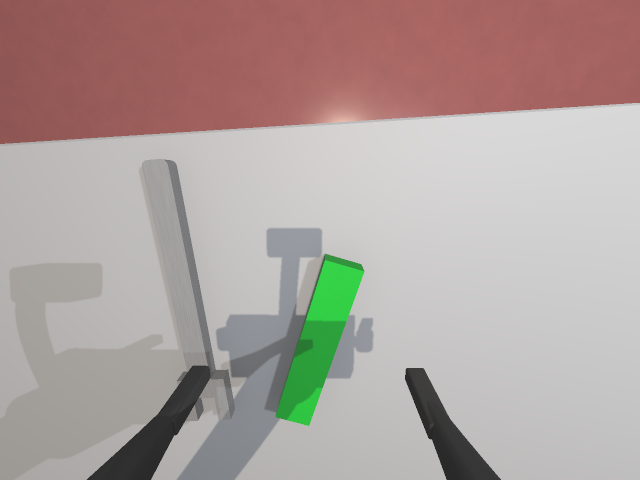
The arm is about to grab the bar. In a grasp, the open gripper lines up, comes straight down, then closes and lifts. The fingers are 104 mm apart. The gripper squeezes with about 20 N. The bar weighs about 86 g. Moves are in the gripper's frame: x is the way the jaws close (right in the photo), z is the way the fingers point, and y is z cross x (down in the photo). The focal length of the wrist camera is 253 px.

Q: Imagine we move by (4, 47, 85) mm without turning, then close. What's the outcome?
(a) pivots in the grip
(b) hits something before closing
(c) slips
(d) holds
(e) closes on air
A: d
